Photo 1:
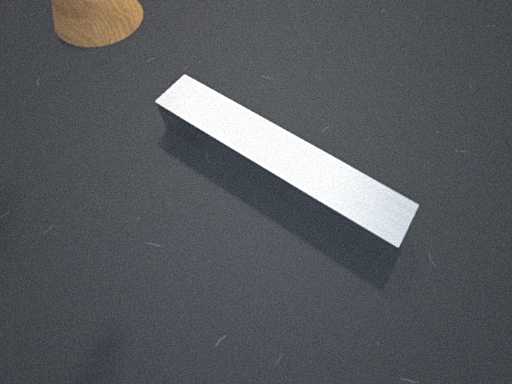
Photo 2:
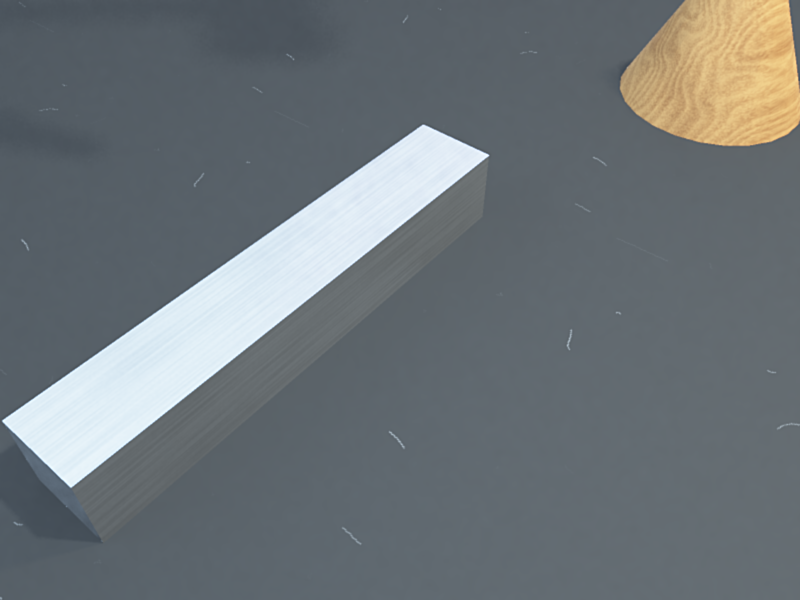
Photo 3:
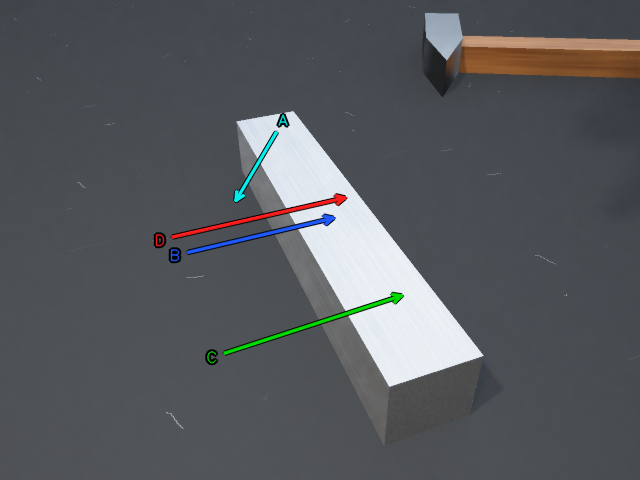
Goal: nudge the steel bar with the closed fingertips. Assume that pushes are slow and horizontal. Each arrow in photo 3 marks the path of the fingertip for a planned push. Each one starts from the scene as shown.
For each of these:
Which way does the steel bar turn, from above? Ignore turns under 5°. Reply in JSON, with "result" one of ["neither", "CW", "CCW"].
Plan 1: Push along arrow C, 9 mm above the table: {"result": "CCW"}
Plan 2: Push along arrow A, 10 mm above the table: {"result": "CCW"}
